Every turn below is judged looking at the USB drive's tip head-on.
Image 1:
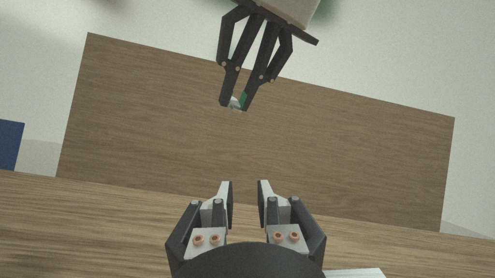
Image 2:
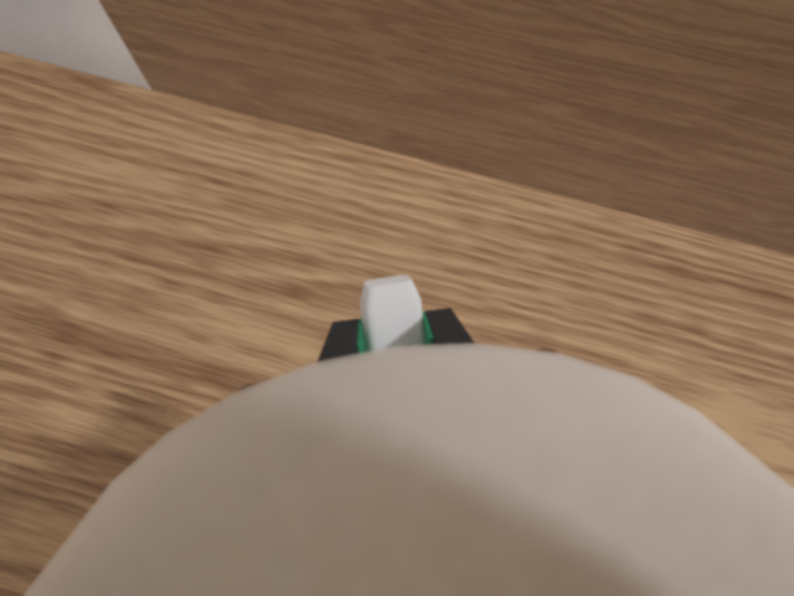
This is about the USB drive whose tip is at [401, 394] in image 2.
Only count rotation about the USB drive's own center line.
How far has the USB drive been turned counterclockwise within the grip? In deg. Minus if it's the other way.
-10
